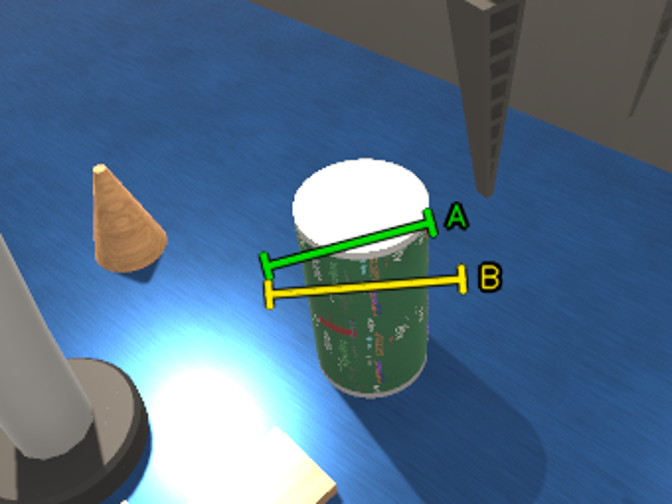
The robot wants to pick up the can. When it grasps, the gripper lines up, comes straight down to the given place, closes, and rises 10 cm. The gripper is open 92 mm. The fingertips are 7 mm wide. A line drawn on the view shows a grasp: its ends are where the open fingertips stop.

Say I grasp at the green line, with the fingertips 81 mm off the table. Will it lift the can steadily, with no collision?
Yes.
